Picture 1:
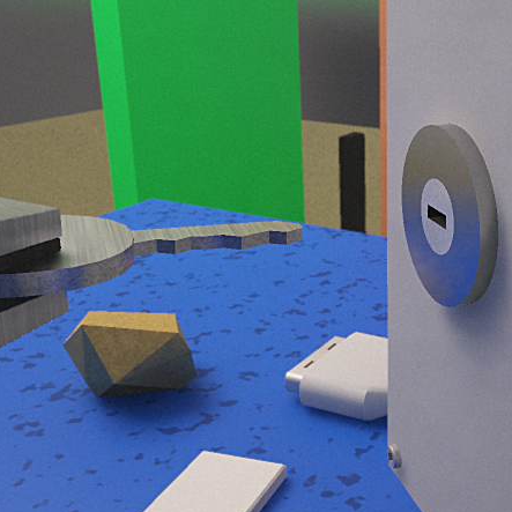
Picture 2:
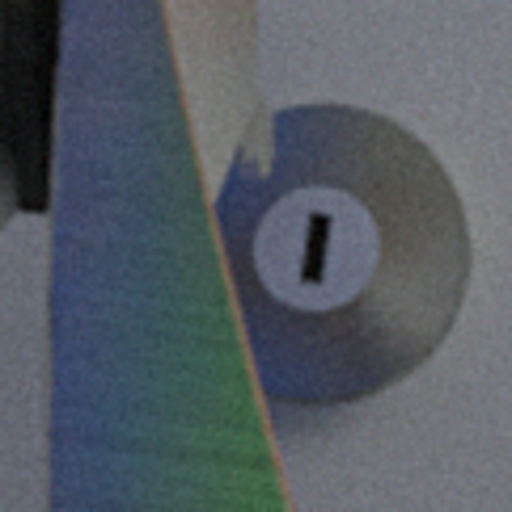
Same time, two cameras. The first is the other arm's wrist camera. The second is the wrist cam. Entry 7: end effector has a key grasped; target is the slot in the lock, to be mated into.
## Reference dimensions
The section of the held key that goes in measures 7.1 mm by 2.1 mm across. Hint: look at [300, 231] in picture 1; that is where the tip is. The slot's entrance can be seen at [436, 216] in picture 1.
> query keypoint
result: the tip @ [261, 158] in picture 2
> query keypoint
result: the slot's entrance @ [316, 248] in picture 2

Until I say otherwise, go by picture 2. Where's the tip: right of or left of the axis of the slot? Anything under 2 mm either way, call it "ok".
ok
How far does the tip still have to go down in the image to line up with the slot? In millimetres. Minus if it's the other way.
2.4
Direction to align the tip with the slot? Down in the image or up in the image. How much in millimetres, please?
2.4 mm down
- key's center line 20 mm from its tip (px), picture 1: [168, 241]
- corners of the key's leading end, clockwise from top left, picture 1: [298, 223], [302, 227], [302, 240], [298, 236]
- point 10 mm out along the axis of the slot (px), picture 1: [382, 223]
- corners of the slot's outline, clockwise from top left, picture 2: [309, 211], [333, 214], [322, 285], [299, 282]
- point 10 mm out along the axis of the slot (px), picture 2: [294, 222]
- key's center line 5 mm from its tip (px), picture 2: [250, 141]
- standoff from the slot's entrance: 23.0 mm
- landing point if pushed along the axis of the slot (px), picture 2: [314, 225]
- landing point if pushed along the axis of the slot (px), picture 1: [431, 216]
